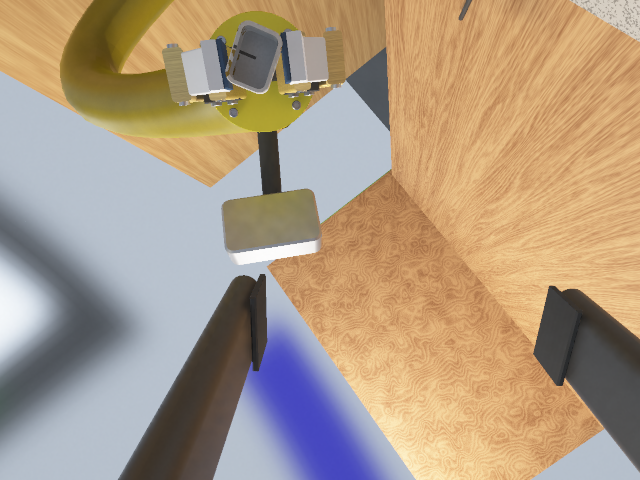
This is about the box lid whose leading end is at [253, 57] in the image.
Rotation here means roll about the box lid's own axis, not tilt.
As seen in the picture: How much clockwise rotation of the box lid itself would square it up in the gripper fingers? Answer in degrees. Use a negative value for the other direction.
-27
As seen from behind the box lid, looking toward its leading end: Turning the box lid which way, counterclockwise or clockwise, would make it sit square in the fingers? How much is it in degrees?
Clockwise, 27°
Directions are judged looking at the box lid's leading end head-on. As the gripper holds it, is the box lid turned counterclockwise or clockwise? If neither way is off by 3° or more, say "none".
Clockwise
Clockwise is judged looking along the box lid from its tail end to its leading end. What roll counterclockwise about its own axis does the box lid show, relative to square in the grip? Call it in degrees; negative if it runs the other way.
27
